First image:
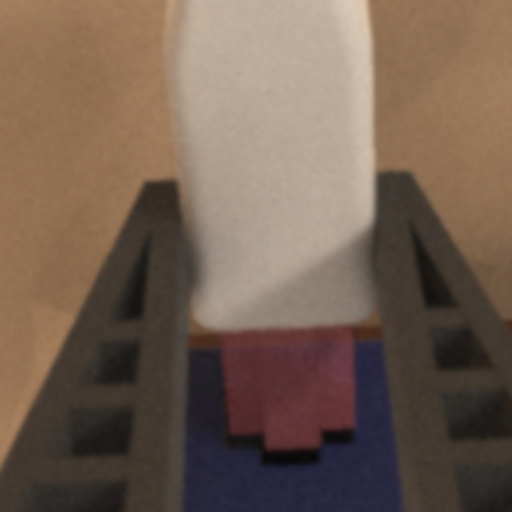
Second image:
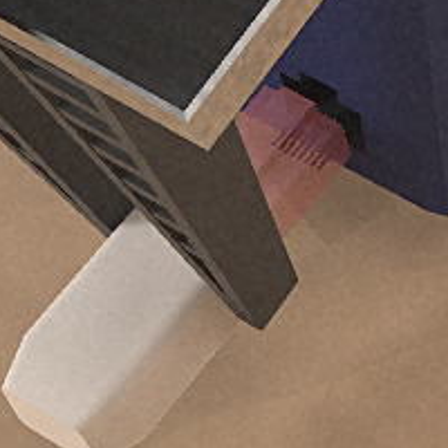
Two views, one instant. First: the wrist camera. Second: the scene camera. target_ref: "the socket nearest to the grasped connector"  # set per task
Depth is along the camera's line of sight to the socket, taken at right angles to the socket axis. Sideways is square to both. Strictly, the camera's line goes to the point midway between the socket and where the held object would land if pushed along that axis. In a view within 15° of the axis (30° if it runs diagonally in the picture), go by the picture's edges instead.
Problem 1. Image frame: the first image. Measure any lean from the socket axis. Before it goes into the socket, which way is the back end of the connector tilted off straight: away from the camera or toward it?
The back end is tilted 9° away from the camera.
